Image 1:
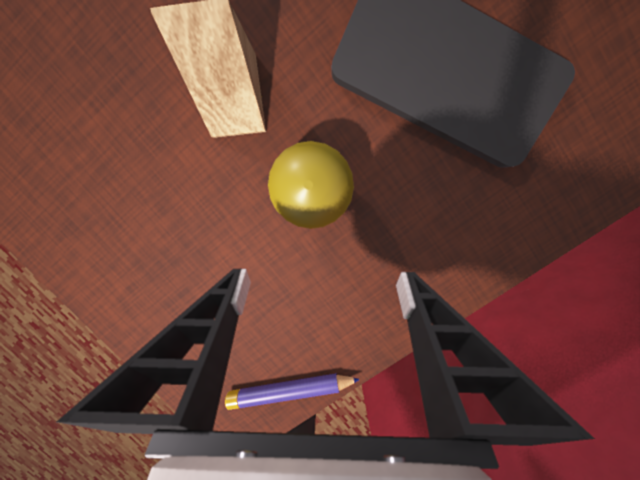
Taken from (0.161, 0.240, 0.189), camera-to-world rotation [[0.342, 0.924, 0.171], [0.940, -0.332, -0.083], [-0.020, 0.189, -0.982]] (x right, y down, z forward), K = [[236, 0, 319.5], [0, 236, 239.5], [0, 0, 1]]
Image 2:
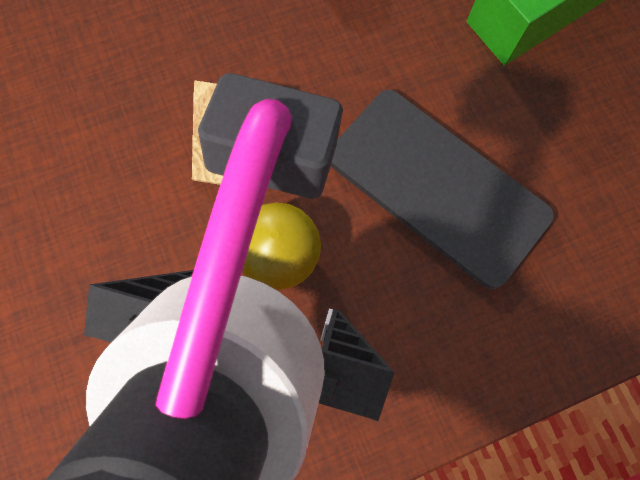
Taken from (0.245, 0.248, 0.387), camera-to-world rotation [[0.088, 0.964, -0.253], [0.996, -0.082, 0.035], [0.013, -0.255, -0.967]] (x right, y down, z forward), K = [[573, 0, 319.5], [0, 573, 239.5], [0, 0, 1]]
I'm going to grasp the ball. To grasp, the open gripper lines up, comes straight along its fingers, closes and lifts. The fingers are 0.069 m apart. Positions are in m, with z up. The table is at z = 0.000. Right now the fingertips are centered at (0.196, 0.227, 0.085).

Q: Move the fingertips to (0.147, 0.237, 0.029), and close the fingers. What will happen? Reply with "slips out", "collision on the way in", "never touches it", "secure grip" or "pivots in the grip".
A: secure grip
